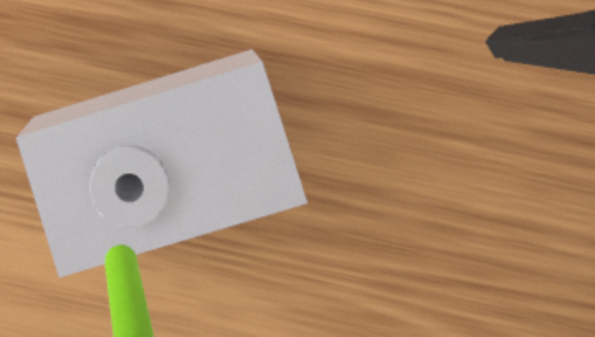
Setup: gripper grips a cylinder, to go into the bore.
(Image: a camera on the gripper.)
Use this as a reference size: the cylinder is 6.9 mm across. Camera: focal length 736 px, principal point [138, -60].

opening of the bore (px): [129, 187]
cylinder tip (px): [120, 260]
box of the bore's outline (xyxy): [114, 173, 143, 202]
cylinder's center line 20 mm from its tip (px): [128, 305]
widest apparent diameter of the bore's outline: 30 px
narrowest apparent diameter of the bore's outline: 29 px
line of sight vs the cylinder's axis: 23 deg
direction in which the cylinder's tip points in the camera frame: [-0.10, 0.01, 1.00]
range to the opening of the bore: 19.2 cm
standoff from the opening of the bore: 23.8 mm
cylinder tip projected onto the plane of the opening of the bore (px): [127, 219]
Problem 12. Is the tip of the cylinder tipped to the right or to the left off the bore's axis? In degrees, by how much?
8 deg left
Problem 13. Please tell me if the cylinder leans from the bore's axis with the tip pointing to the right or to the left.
left
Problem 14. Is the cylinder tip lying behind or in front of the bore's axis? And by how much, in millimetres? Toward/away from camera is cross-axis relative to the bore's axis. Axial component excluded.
7.8 mm behind
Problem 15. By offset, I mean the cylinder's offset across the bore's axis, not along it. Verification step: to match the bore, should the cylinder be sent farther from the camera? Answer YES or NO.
NO
